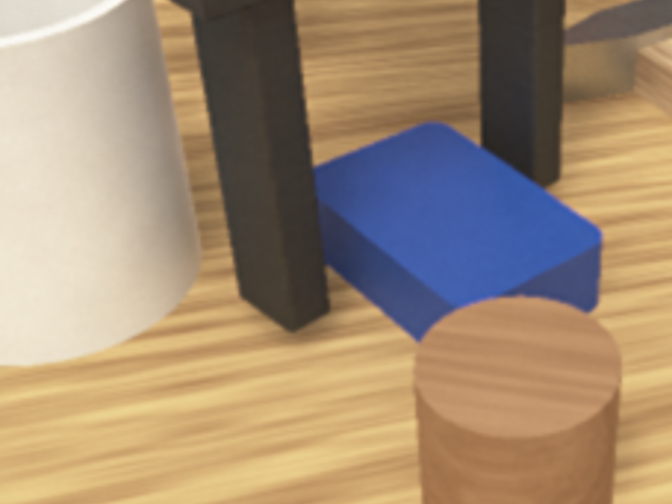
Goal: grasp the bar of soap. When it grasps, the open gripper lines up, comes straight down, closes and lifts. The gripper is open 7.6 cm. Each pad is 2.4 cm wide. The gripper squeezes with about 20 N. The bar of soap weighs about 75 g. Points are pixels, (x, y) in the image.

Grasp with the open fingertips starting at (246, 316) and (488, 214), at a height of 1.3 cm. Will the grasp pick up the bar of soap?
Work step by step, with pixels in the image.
Way in: a finger hits the bar of soap at (509, 200).
Answer: No
